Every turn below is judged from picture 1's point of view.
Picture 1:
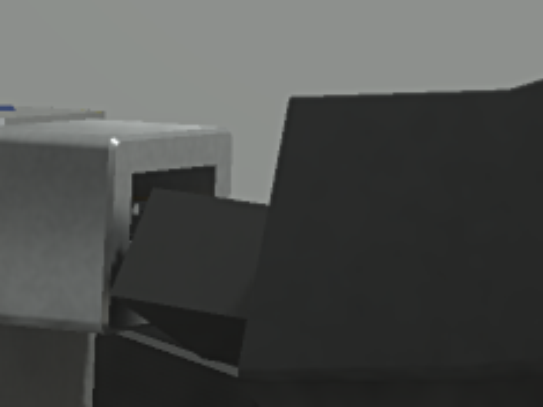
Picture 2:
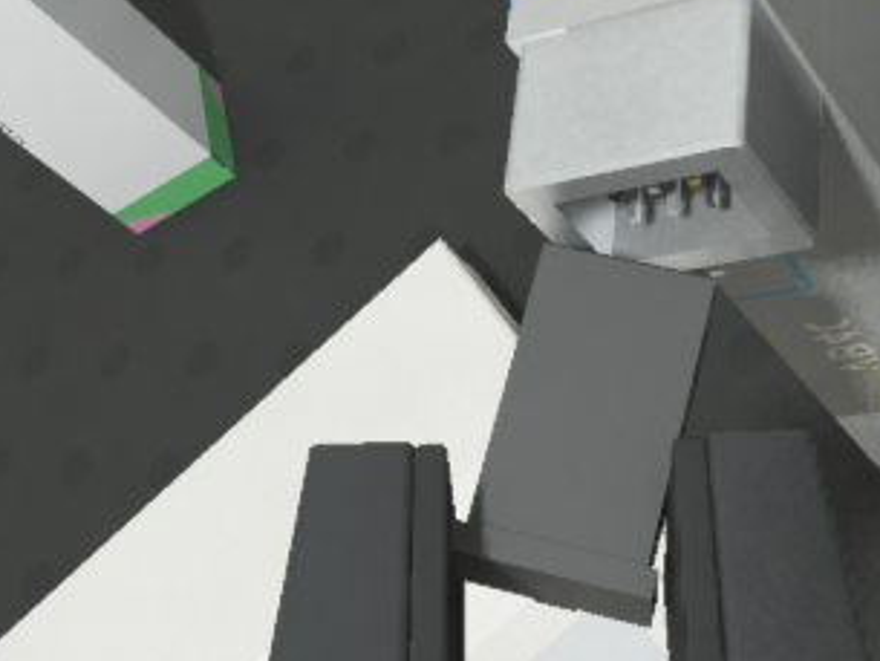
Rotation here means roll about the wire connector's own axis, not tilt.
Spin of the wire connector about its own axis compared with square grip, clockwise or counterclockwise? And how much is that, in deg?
2° counterclockwise

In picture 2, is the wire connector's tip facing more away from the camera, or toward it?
away
